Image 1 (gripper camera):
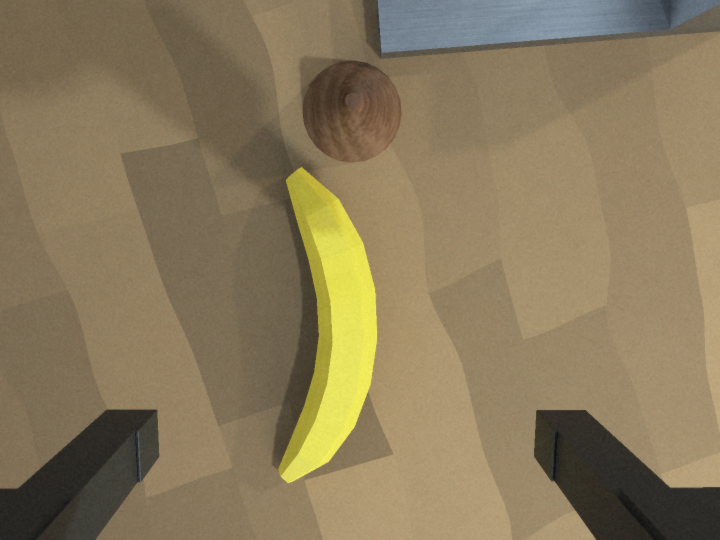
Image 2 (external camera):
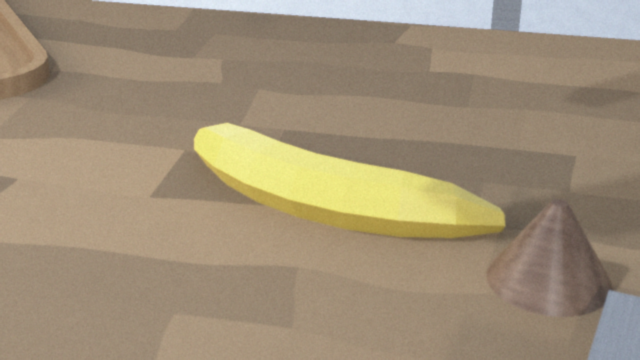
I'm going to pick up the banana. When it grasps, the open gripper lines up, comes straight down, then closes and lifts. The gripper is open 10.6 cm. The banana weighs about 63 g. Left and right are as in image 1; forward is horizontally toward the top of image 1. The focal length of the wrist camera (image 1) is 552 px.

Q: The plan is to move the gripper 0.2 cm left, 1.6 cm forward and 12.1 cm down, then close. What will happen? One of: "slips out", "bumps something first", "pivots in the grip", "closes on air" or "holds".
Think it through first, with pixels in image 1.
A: Open fingertips: [237, 297] and [452, 298]
Their height above the table: 0.9 cm
Way in: clear.
The fingers overlap it by 1.6 cm from their tips.
Width at the pads: 2.9 cm
Once gripped, the pads press on it about 5° from head-on.
Weight: about 63 g
Center of mass: [333, 335], 2.1 cm horizontally from the middle of where it's gripped
The pads can hold that.
Answer: holds

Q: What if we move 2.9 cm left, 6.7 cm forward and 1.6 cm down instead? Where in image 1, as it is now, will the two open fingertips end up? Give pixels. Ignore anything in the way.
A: [65, 190] and [428, 193]
